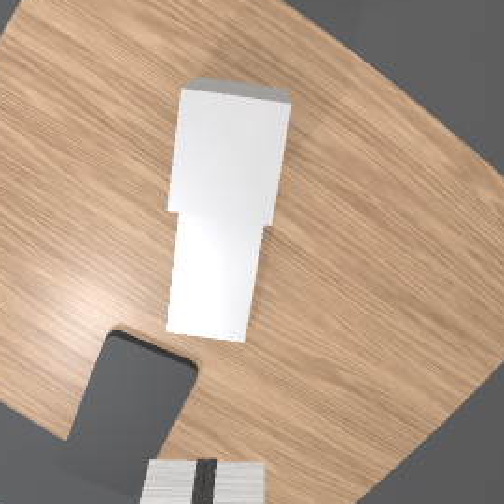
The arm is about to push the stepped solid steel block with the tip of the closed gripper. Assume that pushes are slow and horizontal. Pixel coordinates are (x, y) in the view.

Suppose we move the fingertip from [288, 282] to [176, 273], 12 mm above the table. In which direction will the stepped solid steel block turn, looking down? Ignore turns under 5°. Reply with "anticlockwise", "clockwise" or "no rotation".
clockwise

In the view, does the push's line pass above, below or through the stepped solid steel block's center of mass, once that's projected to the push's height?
Below it

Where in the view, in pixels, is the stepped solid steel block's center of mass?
[226, 177]

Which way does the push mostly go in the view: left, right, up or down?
left
